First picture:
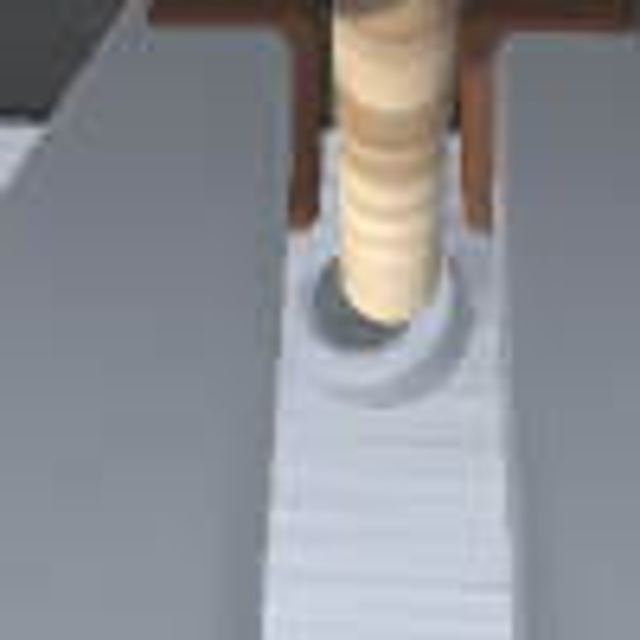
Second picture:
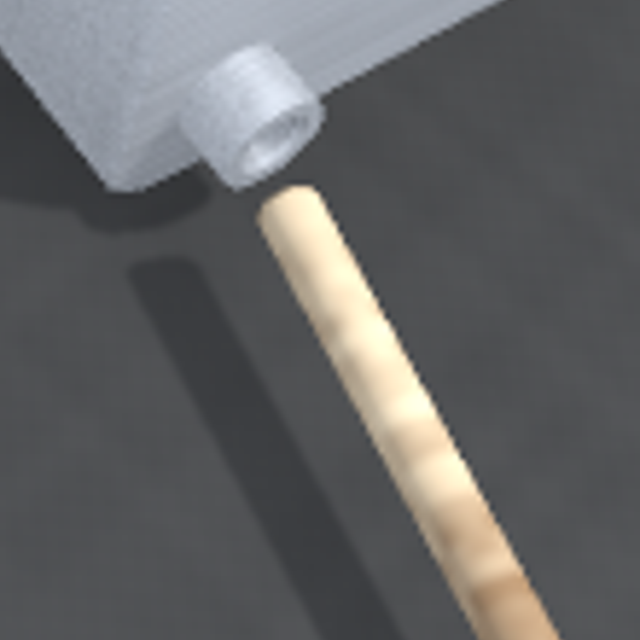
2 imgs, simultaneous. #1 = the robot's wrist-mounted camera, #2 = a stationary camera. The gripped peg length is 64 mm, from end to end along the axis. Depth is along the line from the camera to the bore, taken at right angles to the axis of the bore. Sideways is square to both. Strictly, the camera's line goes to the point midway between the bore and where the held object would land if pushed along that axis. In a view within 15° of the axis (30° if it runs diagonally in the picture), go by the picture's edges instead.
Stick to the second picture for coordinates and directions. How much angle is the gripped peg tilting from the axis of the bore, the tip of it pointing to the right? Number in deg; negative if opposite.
11

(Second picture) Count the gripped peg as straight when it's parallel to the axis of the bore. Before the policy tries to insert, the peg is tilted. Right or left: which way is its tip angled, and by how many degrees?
Right, 11 degrees

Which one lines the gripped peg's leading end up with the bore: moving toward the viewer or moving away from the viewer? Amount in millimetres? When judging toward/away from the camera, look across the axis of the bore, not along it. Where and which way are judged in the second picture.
1 mm away

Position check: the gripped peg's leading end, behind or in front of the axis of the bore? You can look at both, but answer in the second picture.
in front

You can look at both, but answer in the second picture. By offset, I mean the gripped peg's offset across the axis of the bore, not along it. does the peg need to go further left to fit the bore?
no

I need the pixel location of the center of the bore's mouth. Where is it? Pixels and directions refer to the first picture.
(360, 294)

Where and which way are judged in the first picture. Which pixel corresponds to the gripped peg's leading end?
(390, 276)

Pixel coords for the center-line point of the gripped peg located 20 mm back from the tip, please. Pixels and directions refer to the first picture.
(392, 165)

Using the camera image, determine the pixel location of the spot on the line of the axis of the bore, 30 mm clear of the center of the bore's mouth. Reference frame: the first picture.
(216, 139)

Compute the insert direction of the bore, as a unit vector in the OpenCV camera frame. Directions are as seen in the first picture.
[0.22, 0.33, 0.92]

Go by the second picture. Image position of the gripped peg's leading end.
(283, 200)

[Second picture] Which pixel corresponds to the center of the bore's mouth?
(274, 144)

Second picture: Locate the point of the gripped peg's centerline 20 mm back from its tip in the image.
(416, 448)

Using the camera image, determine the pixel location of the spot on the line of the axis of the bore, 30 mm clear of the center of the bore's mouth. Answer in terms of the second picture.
(549, 479)

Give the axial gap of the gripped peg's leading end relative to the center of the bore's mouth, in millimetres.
4

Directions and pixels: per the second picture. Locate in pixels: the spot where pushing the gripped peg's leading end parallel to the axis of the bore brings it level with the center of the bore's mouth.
(249, 158)

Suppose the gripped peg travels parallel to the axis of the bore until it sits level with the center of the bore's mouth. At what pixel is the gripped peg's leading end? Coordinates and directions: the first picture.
(406, 294)

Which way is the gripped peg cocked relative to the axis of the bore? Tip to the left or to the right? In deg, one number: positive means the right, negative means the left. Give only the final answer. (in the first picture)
-12

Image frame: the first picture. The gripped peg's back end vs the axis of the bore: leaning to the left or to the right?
right
